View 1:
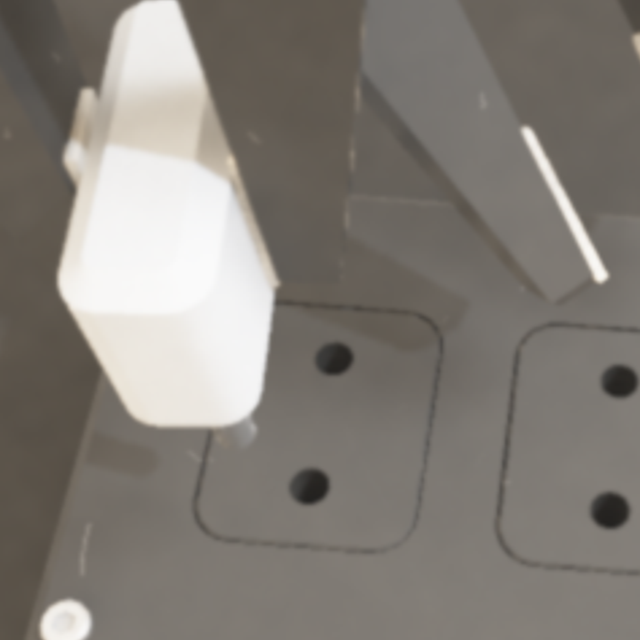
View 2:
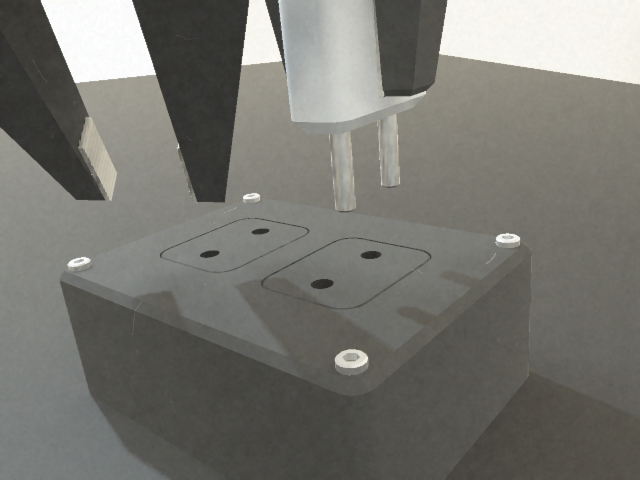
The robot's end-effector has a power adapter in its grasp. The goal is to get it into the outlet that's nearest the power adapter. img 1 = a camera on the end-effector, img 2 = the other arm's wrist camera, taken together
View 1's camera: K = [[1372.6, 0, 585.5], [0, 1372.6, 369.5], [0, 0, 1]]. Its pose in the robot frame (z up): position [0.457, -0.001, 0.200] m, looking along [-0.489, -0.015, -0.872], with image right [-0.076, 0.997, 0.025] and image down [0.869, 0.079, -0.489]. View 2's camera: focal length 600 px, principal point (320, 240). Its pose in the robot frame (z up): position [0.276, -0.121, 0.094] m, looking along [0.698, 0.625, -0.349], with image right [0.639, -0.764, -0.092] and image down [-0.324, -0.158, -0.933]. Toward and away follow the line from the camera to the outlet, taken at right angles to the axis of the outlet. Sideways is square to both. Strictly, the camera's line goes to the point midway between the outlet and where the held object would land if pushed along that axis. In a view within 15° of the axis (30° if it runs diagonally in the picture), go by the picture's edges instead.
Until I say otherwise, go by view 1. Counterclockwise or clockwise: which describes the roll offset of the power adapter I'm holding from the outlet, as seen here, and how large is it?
Counterclockwise, 4°.

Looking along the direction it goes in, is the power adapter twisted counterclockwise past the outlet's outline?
Yes.

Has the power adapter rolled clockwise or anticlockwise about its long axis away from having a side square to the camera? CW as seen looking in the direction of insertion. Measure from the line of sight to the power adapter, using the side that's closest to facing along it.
Clockwise
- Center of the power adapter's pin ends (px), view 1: (247, 364)
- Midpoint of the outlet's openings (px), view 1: (322, 420)
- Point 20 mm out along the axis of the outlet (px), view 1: (298, 344)
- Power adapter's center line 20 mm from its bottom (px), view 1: (211, 273)
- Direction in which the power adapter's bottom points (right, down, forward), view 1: [-0.03, 0.49, 0.87]
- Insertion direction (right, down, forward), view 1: [-0.03, 0.49, 0.87]
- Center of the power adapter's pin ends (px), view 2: (369, 197)
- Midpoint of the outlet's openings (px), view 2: (347, 268)
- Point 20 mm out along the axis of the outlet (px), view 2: (340, 186)
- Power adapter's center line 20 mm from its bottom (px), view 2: (363, 106)
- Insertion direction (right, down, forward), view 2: [0.09, 0.93, 0.35]
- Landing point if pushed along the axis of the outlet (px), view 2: (374, 270)
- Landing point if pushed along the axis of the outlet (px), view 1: (272, 431)
